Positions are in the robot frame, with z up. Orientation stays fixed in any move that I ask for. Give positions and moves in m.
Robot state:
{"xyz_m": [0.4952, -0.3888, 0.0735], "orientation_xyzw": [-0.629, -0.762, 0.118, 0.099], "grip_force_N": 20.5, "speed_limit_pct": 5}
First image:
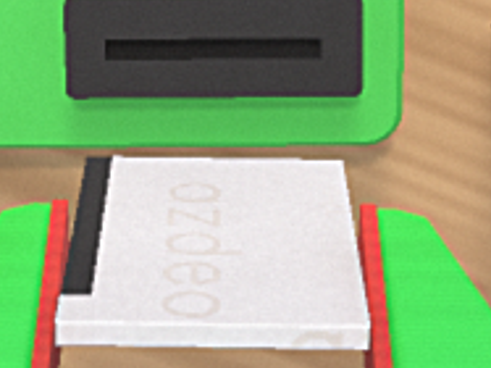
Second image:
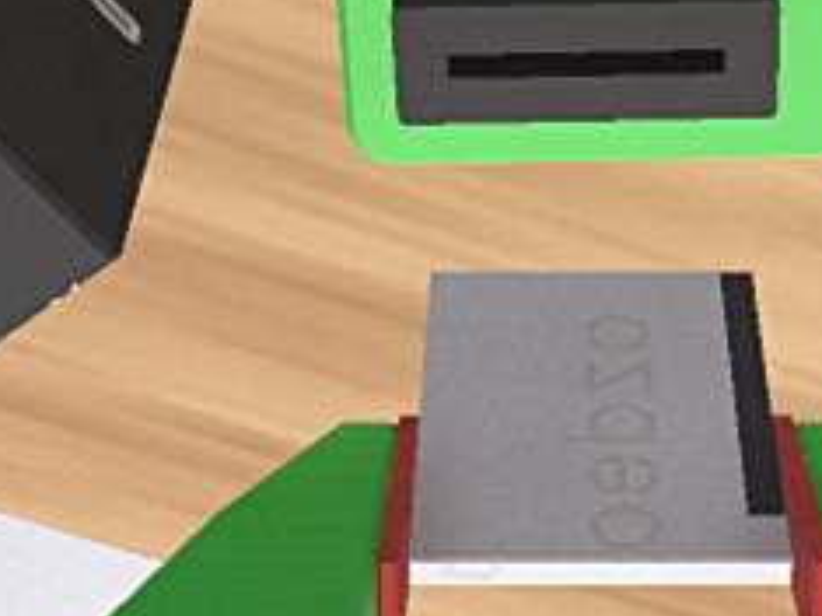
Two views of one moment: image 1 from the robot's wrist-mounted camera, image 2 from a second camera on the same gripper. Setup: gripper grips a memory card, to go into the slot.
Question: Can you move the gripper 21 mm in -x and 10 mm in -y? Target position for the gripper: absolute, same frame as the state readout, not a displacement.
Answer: [0.4742, -0.3988, 0.0735]
